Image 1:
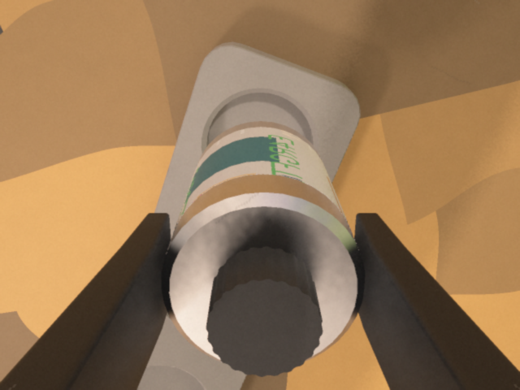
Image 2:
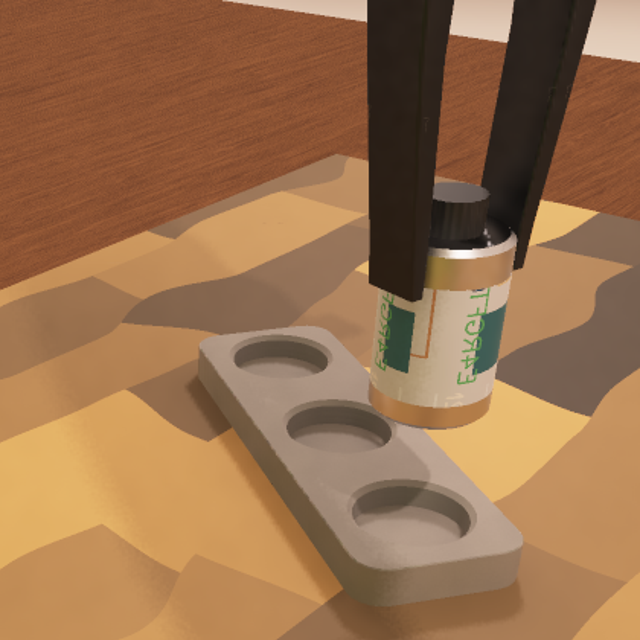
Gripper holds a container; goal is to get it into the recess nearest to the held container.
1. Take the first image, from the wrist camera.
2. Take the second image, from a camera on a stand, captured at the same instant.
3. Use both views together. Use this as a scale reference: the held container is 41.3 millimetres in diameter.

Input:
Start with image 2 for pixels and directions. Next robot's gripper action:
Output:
It's lined up and straight, so guide it straight in.

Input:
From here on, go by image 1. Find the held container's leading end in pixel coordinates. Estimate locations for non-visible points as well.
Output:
(260, 184)

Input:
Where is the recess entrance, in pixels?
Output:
(260, 147)

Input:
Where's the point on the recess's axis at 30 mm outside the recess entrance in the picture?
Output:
(260, 171)

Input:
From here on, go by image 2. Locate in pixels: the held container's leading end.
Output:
(427, 404)

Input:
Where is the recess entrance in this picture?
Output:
(411, 511)

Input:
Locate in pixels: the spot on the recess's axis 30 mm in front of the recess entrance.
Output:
(421, 439)

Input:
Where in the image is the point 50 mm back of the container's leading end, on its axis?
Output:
(446, 267)

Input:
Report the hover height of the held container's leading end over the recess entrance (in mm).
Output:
44.2 mm

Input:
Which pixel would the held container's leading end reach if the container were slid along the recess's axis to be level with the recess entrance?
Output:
(412, 512)

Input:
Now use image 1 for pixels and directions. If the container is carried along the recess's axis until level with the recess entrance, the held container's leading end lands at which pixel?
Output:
(260, 145)
